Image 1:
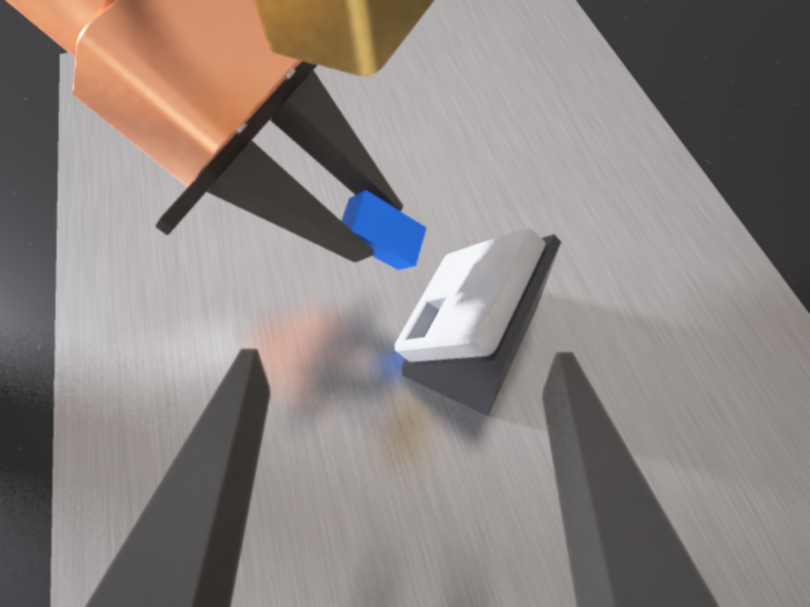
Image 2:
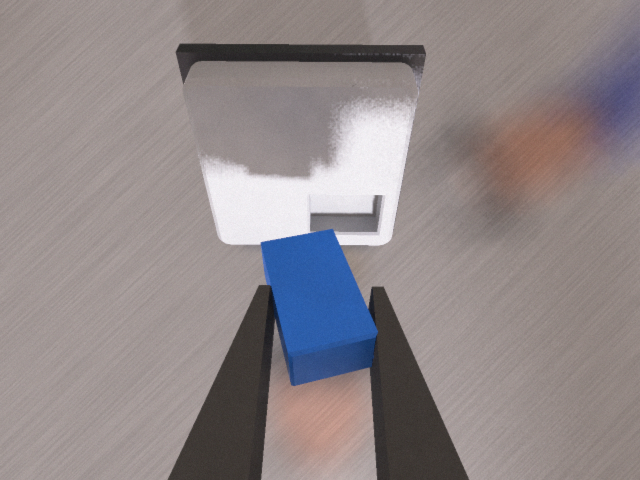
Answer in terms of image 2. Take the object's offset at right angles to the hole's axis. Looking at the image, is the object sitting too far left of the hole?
Yes

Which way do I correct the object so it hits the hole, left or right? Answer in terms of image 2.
right

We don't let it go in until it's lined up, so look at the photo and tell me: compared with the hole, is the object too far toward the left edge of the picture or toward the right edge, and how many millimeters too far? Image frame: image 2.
Toward the left edge, 15 mm

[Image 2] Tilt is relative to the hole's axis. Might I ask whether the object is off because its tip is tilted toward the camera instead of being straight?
No

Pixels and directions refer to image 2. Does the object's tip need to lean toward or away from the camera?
It needs to lean toward the camera.

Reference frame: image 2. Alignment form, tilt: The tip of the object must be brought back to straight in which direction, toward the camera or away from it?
The tip must be brought back 4.8° toward the camera.

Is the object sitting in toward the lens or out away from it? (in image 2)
in

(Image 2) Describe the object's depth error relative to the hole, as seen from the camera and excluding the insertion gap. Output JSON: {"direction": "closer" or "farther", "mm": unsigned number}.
{"direction": "closer", "mm": 17}

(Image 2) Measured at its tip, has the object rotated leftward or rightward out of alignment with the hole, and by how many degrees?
Leftward, 15.4°

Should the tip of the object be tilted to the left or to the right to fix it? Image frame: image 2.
The tip should be tilted to the right.

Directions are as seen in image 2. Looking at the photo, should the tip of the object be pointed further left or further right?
It should be pointed further right.
